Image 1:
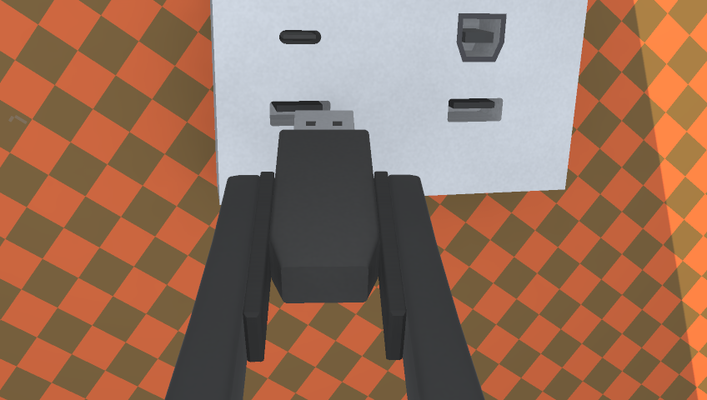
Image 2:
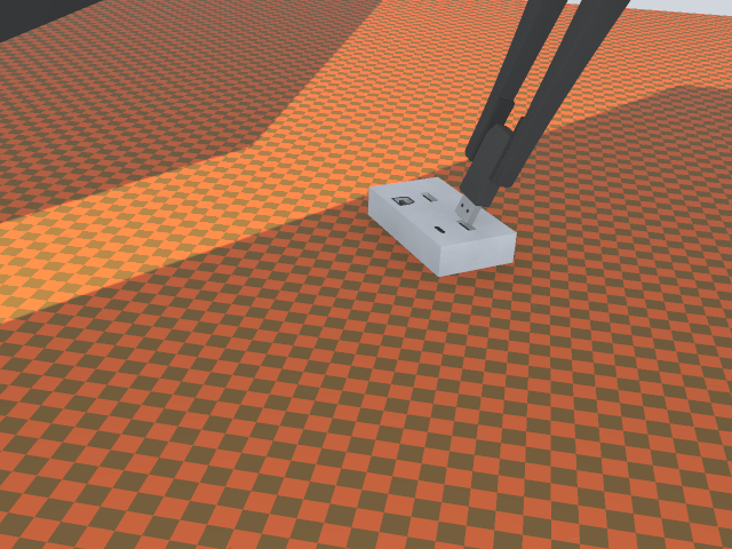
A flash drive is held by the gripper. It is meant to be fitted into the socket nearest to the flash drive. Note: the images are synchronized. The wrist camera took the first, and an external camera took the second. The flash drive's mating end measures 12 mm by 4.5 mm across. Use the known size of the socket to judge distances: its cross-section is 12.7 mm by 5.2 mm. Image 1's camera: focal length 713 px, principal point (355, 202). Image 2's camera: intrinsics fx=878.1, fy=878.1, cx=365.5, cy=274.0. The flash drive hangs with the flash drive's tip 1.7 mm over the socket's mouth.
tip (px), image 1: (324, 119)
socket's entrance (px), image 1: (300, 113)
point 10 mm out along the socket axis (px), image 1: (307, 123)
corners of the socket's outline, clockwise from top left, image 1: (269, 101), (330, 100), (330, 124), (270, 126)
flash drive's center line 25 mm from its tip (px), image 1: (324, 187)
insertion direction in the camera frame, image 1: [-0.22, -0.31, 0.93]
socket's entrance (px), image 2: (466, 225)
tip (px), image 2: (463, 218)
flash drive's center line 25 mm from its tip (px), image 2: (485, 176)
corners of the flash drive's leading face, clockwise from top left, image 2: (454, 211), (460, 212), (472, 224), (466, 224)
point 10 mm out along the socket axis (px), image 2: (468, 207)
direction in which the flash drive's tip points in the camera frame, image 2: [-0.38, 0.81, 0.45]
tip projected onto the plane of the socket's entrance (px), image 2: (463, 221)
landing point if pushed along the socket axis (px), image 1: (322, 117)
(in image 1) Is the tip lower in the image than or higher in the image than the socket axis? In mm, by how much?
1.1 mm lower
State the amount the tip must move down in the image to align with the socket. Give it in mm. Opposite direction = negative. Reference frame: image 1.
-1.1
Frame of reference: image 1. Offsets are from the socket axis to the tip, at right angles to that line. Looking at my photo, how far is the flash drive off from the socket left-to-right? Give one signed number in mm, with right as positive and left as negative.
+4.7 mm
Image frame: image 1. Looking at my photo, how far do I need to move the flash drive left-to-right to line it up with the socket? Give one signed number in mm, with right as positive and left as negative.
-4.7 mm
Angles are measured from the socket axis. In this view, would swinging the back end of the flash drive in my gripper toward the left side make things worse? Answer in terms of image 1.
Yes
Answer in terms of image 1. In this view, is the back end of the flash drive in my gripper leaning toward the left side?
Yes
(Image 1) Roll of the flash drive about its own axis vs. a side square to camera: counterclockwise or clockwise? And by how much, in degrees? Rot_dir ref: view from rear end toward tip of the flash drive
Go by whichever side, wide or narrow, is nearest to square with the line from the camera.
0°
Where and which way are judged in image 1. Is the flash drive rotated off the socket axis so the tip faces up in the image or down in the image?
up
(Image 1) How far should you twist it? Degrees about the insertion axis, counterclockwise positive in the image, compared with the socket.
-2
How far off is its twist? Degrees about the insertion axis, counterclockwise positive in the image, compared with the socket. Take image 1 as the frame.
+2
